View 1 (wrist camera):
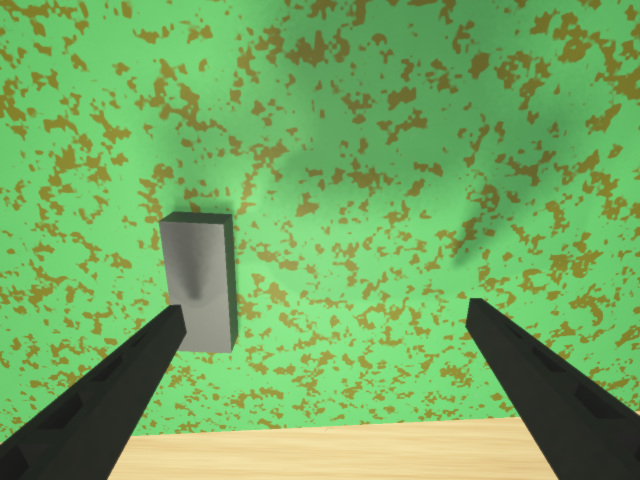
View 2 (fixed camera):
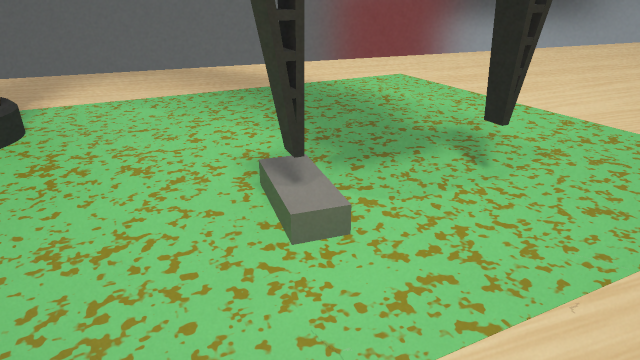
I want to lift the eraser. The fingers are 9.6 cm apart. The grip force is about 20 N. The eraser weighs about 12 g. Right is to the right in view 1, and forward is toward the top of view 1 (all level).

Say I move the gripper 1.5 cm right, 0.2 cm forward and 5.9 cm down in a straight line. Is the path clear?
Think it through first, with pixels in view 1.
Path of the gripper's tip: (325, 315) to (353, 243)
Height above the table: 2.5 cm to -3.5 cm
After 1.3 cm, a finger hits the eraser at (193, 284).
Answer: No.
